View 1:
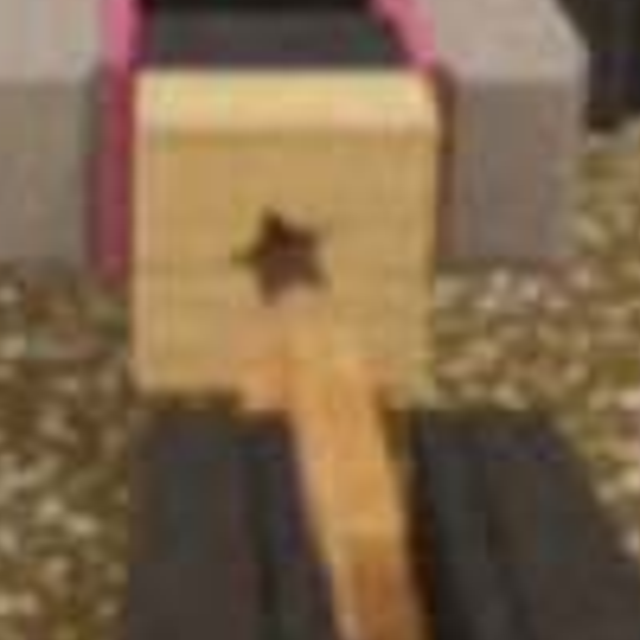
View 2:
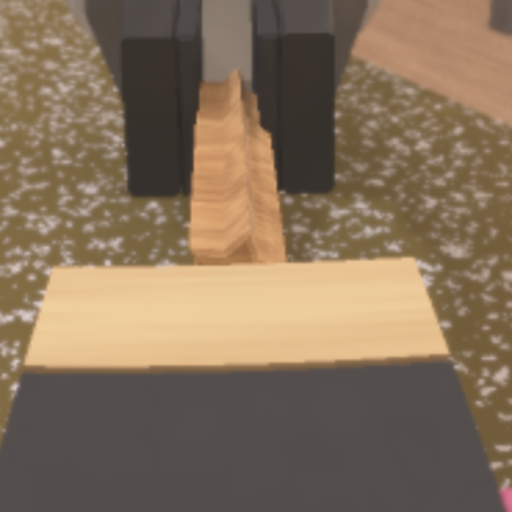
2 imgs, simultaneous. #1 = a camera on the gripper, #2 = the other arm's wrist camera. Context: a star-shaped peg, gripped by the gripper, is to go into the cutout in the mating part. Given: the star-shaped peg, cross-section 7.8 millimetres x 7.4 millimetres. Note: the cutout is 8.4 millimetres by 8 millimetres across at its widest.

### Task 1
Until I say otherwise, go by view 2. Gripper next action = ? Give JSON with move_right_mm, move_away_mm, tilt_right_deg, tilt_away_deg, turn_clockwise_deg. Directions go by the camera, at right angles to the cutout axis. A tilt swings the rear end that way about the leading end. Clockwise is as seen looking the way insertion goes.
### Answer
{"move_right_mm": 0.0, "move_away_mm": 0.0, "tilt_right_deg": 0, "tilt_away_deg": 0, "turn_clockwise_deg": 0}
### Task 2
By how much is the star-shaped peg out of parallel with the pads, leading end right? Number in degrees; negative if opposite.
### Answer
0.0
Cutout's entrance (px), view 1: (283, 259)
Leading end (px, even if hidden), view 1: (301, 356)
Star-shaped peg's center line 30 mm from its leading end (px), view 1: (340, 572)
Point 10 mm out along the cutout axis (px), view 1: (293, 312)
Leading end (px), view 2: (234, 277)
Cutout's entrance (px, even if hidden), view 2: (238, 407)
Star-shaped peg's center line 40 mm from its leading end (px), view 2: (229, 108)
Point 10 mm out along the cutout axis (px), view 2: (235, 327)
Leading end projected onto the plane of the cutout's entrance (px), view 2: (238, 407)
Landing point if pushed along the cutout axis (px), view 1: (283, 259)
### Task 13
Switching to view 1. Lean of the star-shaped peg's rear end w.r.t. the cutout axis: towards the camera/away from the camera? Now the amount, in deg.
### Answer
Towards, 0.1°
